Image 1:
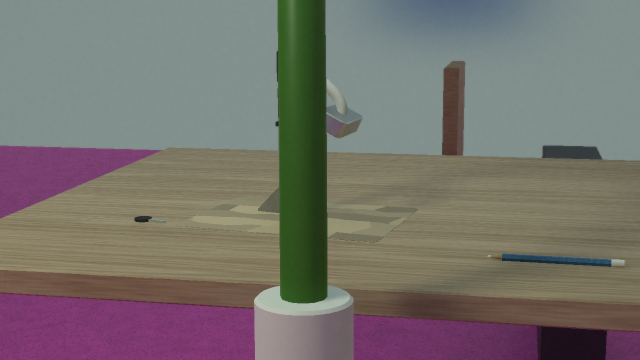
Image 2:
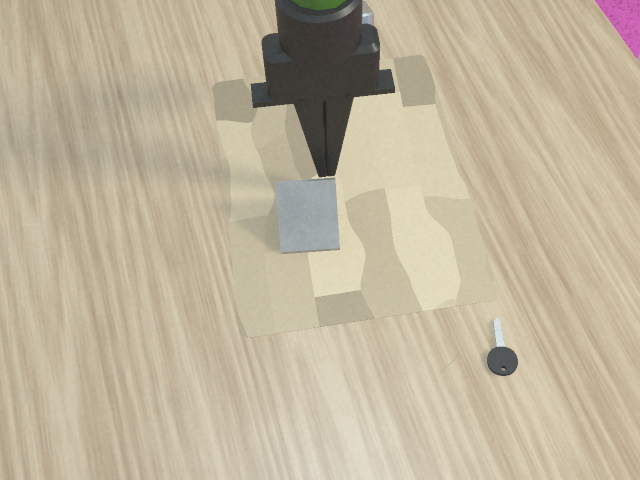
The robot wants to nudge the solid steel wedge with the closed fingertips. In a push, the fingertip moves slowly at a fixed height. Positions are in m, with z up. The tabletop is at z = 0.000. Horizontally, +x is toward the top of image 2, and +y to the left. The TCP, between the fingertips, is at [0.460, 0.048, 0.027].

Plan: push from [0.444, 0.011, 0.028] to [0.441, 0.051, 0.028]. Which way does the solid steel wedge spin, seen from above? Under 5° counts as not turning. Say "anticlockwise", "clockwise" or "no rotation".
anticlockwise
